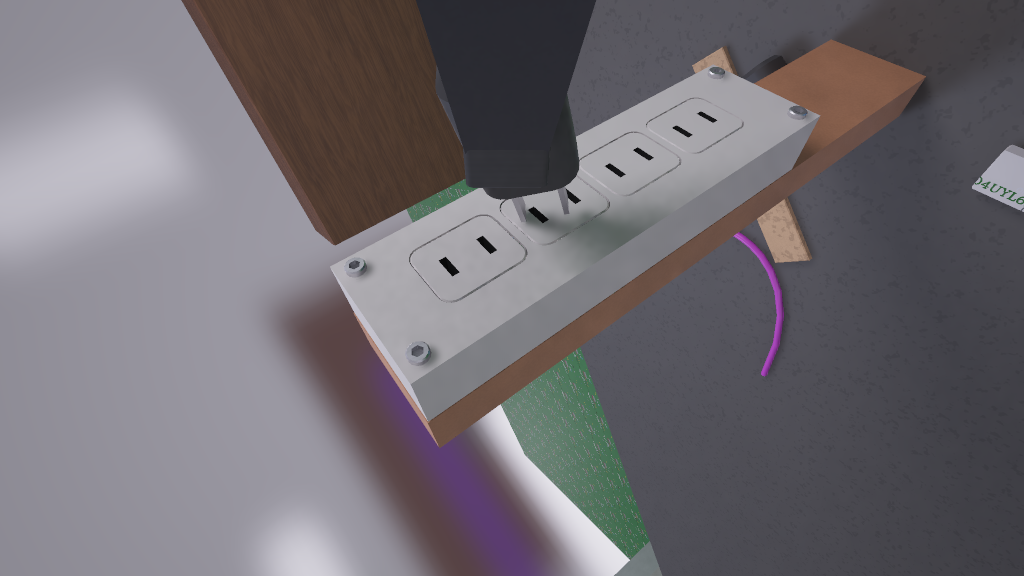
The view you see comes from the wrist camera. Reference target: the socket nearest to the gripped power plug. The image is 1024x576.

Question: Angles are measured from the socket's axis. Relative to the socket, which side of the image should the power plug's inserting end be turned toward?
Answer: Left
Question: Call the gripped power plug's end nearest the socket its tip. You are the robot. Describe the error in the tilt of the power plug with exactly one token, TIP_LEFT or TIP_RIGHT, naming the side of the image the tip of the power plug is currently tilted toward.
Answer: TIP_RIGHT
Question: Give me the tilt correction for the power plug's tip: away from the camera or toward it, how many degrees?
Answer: Toward the camera, 10°
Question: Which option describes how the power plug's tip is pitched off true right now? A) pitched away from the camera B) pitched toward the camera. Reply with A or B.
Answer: A
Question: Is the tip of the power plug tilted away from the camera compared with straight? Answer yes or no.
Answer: yes
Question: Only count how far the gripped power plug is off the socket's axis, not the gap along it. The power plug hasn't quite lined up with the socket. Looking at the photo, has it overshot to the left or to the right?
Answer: It has overshot to the left.
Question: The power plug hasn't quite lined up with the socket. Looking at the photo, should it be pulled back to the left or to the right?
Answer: It should be pulled back to the right.
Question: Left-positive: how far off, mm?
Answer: 2.9 mm
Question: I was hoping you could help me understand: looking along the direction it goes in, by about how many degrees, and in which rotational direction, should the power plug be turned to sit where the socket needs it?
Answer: 37° counterclockwise
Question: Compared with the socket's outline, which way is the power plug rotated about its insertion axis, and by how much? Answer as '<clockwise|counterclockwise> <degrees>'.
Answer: clockwise 37
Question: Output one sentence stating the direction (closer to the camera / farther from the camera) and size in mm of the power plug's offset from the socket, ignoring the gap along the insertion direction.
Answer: The power plug is 4.3 mm closer to the camera.
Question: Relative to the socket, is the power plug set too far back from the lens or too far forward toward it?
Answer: Too far forward toward the lens, 4.3 mm.
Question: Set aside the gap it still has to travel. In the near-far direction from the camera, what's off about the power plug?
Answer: It's too near the camera.
